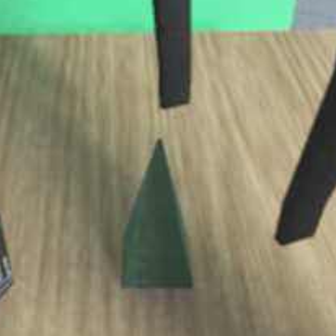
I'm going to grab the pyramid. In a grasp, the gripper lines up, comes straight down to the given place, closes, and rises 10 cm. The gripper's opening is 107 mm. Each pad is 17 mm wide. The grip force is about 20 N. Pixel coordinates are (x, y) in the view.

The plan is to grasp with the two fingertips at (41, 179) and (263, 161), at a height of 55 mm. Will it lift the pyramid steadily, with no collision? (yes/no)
yes
